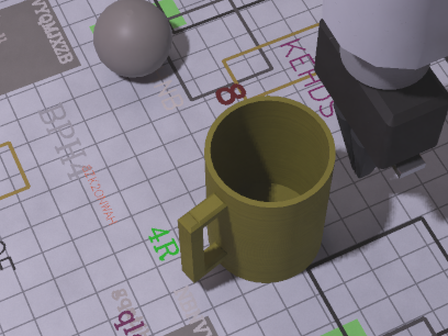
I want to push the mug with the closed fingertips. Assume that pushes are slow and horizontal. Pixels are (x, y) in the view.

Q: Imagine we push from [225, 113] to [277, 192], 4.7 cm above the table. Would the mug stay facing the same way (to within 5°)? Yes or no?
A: No
